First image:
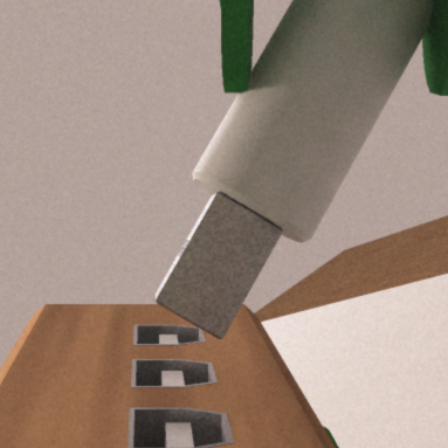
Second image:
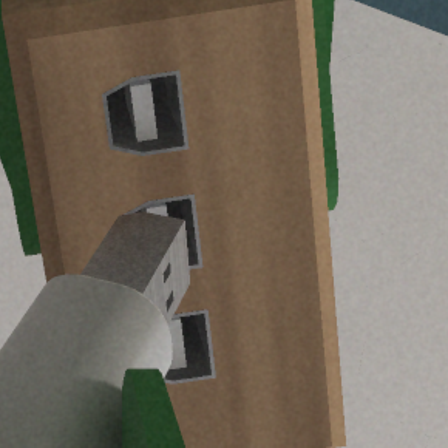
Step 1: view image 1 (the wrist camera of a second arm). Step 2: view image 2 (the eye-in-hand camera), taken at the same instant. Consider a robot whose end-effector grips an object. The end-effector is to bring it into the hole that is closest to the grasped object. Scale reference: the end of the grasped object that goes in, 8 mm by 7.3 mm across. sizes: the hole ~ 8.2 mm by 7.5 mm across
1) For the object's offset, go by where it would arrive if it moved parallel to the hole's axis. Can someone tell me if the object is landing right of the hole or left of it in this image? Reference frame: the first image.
It's landing right of it.
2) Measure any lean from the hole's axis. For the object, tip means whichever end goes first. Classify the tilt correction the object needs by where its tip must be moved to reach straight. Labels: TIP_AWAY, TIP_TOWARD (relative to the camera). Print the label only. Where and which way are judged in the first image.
TIP_AWAY
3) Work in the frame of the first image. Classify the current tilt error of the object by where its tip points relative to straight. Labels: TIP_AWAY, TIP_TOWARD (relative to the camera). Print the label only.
TIP_TOWARD
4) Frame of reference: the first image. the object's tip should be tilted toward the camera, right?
no
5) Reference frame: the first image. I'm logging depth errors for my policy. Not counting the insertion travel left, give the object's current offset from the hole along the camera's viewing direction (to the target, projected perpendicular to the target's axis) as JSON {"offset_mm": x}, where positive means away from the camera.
{"offset_mm": -3.1}
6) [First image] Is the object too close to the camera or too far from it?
Too close
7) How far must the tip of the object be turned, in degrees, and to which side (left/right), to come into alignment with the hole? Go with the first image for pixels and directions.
30 degrees, right
